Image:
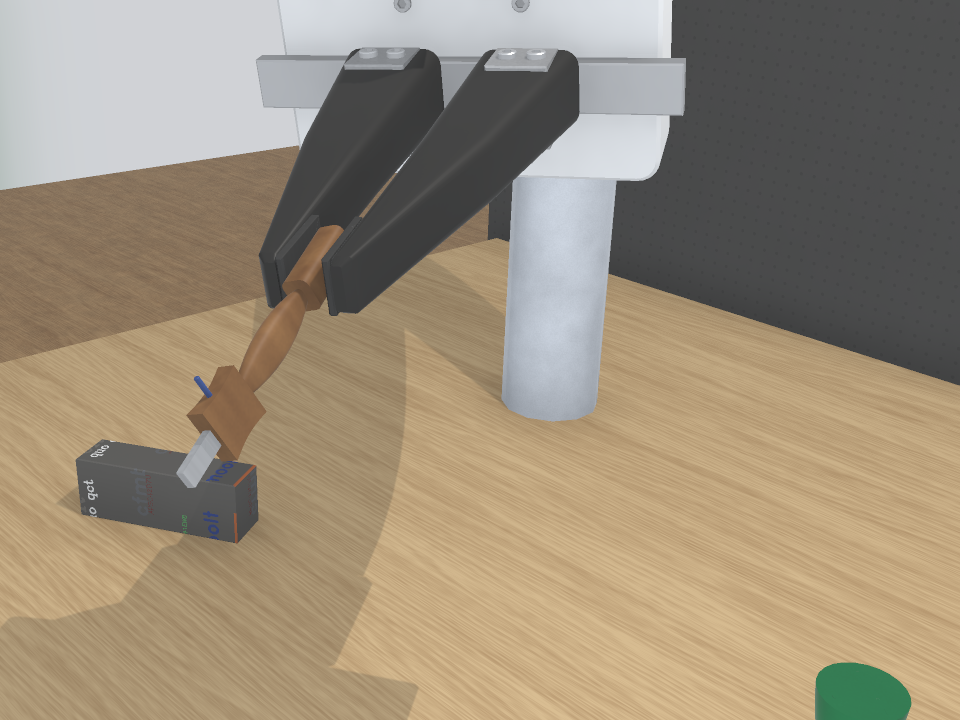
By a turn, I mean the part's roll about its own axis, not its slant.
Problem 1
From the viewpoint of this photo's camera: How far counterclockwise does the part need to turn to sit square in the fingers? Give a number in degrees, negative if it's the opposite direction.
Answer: -17.5
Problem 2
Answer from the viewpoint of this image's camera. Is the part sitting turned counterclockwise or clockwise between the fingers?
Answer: counterclockwise
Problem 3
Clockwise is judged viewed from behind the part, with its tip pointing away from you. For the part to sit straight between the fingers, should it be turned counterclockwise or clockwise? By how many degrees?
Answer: 17.5° counterclockwise
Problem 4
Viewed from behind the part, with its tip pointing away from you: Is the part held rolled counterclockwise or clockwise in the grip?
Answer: clockwise
